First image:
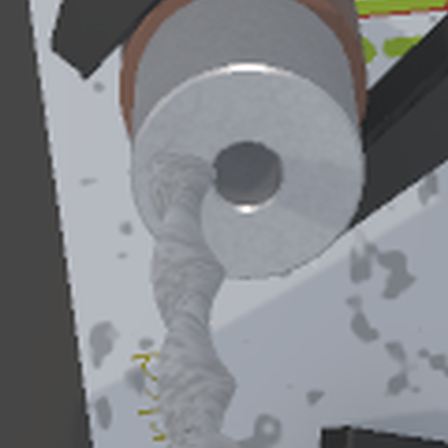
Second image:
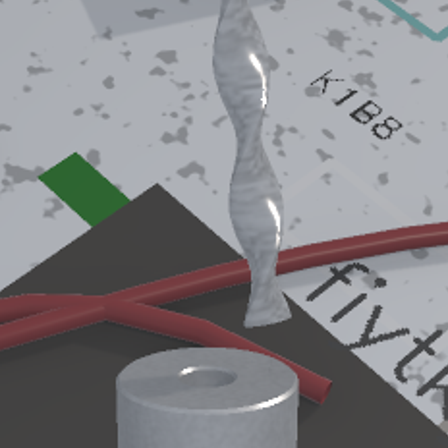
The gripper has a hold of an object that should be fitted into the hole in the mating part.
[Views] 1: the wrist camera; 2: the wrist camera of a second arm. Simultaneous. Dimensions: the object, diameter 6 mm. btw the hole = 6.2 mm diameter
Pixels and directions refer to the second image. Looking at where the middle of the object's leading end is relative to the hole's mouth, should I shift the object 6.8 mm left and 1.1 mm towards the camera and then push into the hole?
No. Swing the object's tail end 6.7° right and 3.7° towards the camera, pivoting on its leading end. Then make that move, and guide it straight in.

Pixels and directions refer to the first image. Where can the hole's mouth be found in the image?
(247, 176)

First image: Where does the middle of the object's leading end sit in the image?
(181, 166)

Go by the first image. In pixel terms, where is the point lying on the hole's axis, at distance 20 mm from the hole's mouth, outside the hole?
(251, 278)

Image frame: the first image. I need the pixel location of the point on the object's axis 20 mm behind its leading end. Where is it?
(190, 299)

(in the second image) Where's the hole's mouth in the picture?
(207, 376)

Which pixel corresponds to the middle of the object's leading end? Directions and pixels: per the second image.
(267, 321)

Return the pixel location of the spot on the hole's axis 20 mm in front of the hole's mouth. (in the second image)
(207, 202)

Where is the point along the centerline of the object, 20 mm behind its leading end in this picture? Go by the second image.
(249, 141)

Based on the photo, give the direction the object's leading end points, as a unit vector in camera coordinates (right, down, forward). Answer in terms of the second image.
[0.12, 0.95, 0.30]

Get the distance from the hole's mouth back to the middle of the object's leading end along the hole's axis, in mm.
6.3

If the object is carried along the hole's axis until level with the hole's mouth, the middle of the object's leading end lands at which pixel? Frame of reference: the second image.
(267, 373)

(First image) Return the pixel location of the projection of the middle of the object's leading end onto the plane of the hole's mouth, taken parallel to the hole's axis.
(181, 136)

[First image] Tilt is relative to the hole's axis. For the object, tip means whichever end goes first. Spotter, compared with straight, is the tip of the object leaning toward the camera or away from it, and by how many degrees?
Toward the camera, 7.3°
